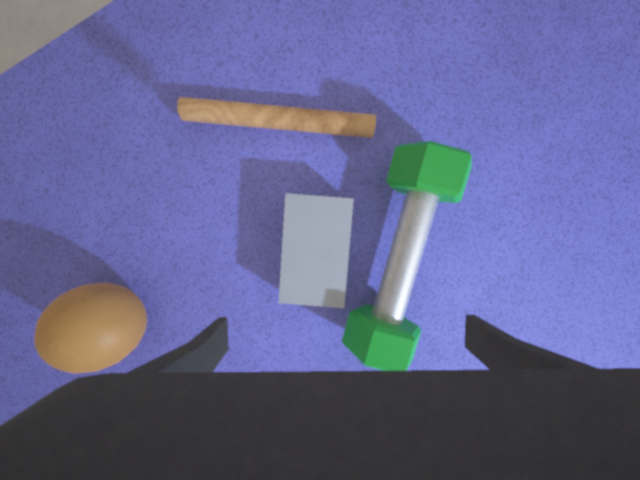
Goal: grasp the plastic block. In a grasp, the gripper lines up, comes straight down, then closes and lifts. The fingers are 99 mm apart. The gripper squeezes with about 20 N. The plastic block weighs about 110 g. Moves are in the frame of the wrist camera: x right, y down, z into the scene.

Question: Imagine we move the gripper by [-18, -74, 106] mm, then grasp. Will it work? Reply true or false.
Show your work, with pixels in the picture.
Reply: Open fingertips: [250, 197] and [371, 195]
Their height above the table: 12 mm
Way in: clear.
The fingers overlap it by 16 mm from their tips.
Width at the pads: 51 mm
Once gripped, the pads press on it head-on.
Weight: about 110 g
Center of mass: [315, 249], 41 mm horizontally from the middle of where it's gripped
The pads can hold that.
Answer: true
